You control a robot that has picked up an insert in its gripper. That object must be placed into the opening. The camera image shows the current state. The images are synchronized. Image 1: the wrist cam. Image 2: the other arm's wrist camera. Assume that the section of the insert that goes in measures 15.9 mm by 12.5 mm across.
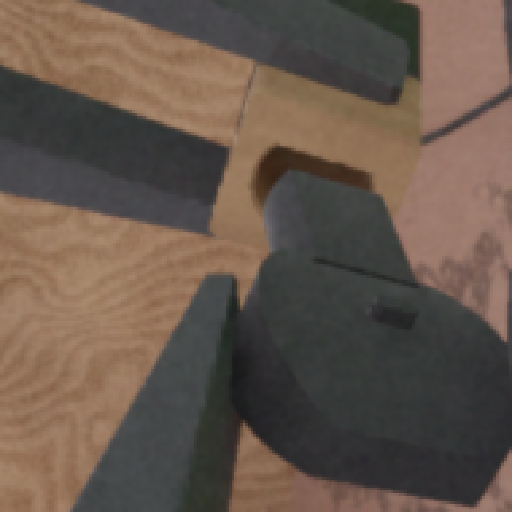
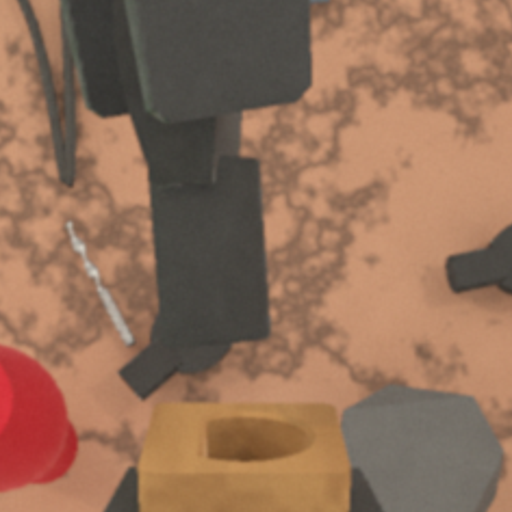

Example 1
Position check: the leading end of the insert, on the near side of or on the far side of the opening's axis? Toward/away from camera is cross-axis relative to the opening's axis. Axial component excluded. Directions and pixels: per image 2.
Far side

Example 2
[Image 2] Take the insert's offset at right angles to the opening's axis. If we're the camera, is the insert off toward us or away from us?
away from us

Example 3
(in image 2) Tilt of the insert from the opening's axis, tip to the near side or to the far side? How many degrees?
13° to the near side

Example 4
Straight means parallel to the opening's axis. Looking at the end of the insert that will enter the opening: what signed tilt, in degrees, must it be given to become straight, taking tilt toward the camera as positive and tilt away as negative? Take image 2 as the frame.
-13°

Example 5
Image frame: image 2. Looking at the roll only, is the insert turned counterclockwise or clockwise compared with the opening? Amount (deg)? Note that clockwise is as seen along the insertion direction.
5° clockwise

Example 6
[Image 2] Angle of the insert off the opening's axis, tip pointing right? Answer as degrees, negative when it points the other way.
4

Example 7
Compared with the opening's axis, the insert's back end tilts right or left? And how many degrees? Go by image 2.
4° left

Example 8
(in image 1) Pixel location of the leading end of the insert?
(323, 209)

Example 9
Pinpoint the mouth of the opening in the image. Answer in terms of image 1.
(313, 189)

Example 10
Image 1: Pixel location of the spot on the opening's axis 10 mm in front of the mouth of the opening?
(308, 227)

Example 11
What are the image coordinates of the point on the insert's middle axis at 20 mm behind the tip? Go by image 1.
(350, 296)

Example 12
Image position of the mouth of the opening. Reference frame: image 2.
(244, 434)

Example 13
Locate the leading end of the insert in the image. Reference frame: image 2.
(207, 342)

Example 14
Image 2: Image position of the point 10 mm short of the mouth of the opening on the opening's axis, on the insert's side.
(244, 358)

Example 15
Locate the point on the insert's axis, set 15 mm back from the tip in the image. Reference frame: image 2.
(198, 218)

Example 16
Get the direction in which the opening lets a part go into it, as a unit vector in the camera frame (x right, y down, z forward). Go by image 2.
[0.00, 0.94, 0.35]

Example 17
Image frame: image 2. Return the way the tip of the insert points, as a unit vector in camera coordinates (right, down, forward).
[0.07, 0.99, 0.14]

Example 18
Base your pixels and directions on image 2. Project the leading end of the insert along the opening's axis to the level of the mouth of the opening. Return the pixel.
(208, 432)

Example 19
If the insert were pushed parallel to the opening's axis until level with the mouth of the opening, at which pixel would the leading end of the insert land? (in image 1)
(328, 164)
